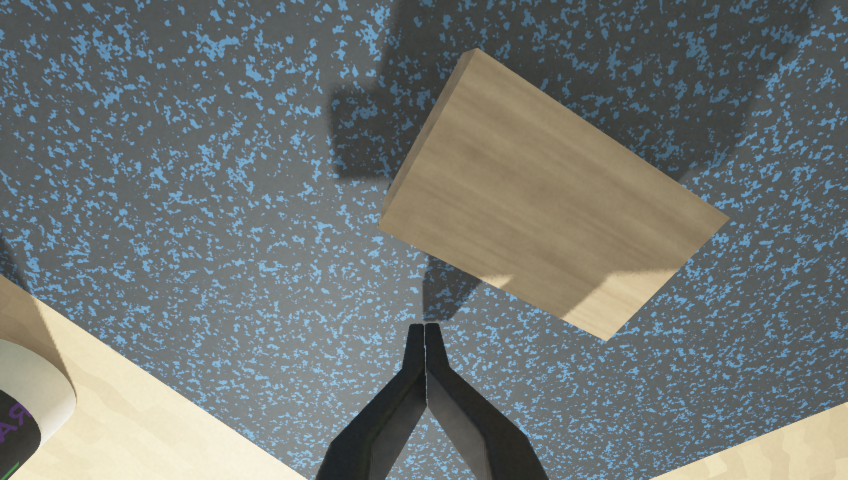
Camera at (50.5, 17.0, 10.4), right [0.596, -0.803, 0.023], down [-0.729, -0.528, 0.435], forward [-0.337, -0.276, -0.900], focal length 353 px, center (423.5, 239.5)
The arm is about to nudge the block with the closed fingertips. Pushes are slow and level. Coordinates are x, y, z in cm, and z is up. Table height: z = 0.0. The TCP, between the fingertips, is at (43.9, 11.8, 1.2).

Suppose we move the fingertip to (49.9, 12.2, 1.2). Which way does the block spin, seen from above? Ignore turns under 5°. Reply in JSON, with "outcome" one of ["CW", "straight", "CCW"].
{"outcome": "straight"}
